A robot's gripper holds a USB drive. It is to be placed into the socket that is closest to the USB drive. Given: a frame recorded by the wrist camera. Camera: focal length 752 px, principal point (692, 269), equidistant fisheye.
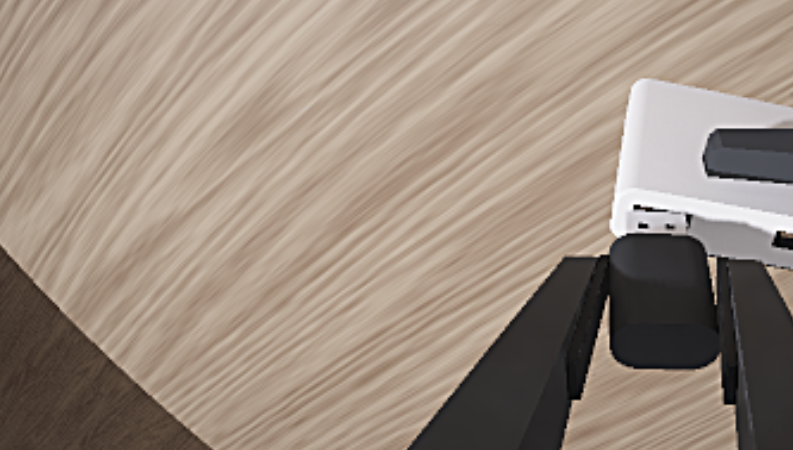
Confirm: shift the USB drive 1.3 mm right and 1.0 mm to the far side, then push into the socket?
Not yet. Swing the USB drive's tail end 5 degrees left and 9 degrees to the far side, pivoting on its tip. Roll it 6 degrees clockwise, as seen from its tail end. Then make that move, and push it straight in.

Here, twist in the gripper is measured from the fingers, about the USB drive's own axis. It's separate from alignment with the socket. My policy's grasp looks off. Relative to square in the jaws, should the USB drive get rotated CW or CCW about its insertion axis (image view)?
CCW

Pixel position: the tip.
(654, 220)

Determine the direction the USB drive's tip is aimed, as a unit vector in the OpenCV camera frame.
[-0.09, -0.59, 0.81]

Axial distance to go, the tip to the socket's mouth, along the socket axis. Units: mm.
2.1 mm

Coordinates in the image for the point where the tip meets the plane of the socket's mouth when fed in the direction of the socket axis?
(655, 213)
